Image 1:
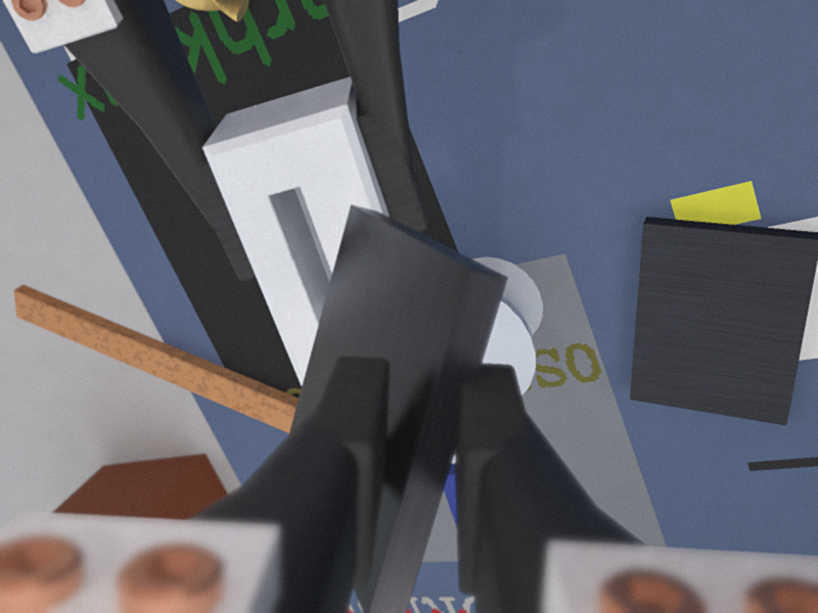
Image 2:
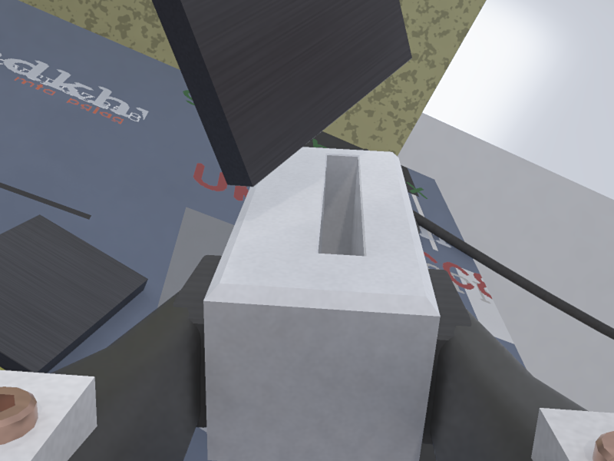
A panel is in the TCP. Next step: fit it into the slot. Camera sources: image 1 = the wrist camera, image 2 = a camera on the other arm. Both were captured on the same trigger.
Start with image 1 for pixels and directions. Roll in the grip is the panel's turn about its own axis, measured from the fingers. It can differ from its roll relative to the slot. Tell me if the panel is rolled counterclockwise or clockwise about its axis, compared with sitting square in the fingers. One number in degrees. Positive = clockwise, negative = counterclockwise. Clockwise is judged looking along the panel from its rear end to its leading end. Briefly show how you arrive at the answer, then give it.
Across its leading end, its midline runs from [301, 437] to [363, 207]
Square in the fingers, that would run from [329, 438] to [334, 203]
So it's rolled about 14° clockwise
=> 14
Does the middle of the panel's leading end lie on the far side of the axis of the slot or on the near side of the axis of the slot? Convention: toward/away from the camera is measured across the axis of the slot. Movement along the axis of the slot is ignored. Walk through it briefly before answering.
Image 1: leading end at [331, 325], slot at [324, 297]
Image 2: leading end at [331, 114], slot at [342, 194]
Let g be the gap along the axis, d the offset away from image 1's camera, and s the offset to the right in image 1
s ≈ 2.5 mm
In image 1 it looks 5.3 mm out along the axis: 0.45 g + 0.89 d - 0.01 s = 5.3
In image 2 it looks 13.8 mm out along the axis: 0.94 g + 0.31 d + 0.15 s = 13.8
Solving: g = 14.8 mm, d = -1.5 mm
=> Near side
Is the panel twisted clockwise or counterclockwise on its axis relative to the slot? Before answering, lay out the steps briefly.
Across its leading end, its midline runs from [301, 437] to [363, 207]
Matched to the slot, that would run from [370, 428] to [289, 211]
So it's rolled about 35° clockwise
=> Clockwise
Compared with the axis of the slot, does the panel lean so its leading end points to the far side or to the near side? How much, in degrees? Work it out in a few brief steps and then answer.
Leading end at [331, 325]
50 mm back along its center line: [401, 411]
If it were straight, that would be at [309, 481]
The difference has a component of 70.0 px to the near side
At about 5.45 px/mm, that's 70.0 / 5.45 = 12.8 mm
Its rear end leans asin(12.8 / 50) = 15° that way, so its leading end points to the far side
=> 15° to the far side
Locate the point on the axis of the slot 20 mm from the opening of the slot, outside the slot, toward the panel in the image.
[316, 341]
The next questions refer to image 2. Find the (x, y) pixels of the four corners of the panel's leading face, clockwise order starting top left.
[227, 185], [388, 60], [412, 58], [253, 187]
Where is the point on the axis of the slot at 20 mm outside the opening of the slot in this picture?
[349, 85]
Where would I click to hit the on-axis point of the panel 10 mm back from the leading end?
[314, 60]
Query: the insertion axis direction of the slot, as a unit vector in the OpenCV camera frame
[-0.04, 0.92, 0.40]
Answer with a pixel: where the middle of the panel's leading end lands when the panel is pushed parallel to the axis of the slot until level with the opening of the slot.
[326, 193]
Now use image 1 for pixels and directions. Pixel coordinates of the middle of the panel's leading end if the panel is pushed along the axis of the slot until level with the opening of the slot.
[336, 293]
